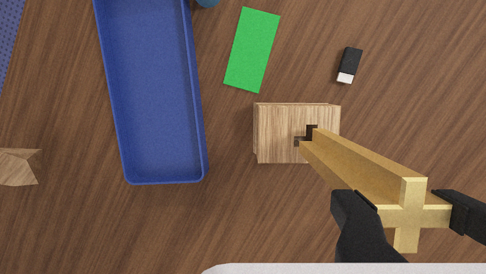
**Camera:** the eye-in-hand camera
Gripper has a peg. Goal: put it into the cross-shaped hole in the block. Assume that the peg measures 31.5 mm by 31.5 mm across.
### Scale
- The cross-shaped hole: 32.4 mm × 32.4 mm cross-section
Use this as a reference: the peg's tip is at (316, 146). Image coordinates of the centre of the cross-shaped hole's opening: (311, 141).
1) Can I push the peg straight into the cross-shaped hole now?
Yes. It's lined up and straight, so guide it straight in.
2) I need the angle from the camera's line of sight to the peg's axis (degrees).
21 degrees
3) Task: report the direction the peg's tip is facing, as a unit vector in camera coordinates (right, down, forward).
[0.00, -0.18, 0.98]
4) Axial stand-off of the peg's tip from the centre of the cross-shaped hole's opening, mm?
Unclear at this size: about 0 to 24 mm. A closer look would settle it.
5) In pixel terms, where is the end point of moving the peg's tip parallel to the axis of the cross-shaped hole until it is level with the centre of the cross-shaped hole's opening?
(311, 141)
